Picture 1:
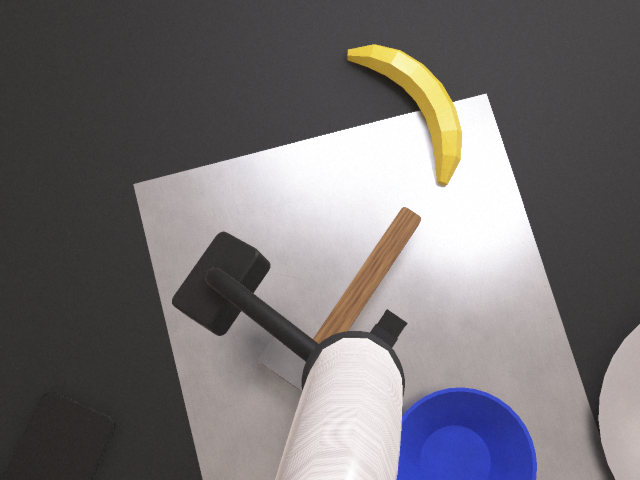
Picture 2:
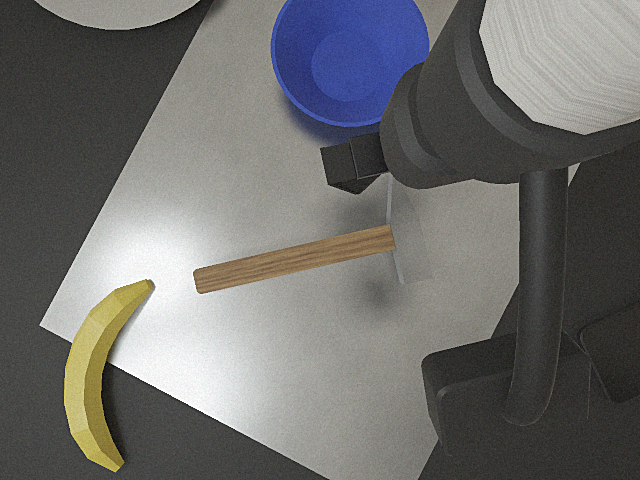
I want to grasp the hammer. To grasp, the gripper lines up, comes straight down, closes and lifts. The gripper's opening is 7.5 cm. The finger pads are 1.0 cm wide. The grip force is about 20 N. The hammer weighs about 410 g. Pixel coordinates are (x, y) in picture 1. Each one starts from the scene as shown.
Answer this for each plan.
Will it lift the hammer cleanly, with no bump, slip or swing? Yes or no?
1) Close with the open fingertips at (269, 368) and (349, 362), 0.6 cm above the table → No
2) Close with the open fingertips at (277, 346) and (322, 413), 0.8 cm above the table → No
